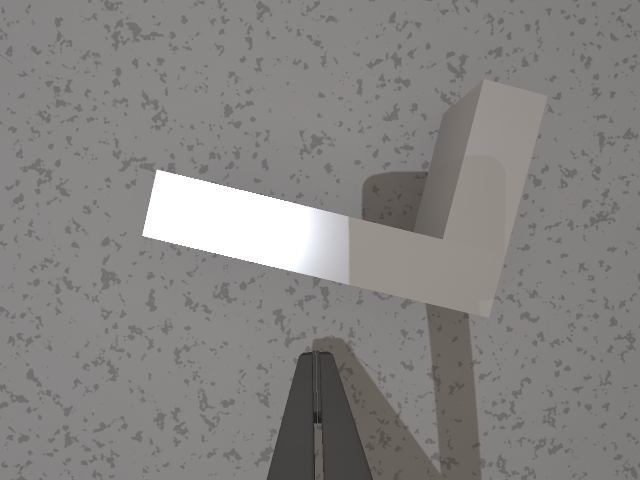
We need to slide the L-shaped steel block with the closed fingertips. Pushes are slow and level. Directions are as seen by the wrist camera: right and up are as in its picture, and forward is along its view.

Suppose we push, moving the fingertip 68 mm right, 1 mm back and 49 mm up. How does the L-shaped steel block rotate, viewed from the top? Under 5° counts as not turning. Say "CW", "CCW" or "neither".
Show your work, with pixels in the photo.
The push goes from (316, 358) to (494, 230).
In the photo, it goes mostly right.
The center of mass is at (370, 221).
The push's line passes below the center of mass.
Pushing right, below the center of mass, turns it counterclockwise.
Answer: CCW
